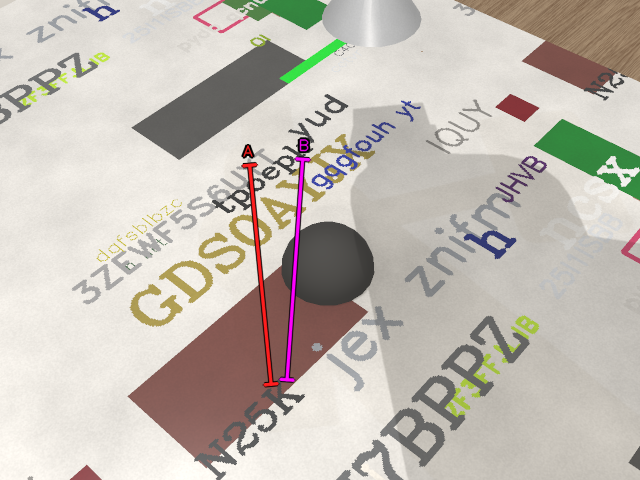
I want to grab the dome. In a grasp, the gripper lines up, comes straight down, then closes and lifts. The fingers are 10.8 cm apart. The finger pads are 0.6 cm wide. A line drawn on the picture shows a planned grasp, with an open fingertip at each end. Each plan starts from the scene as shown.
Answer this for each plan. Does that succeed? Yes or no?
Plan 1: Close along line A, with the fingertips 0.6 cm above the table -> No
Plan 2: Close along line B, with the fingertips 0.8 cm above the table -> No
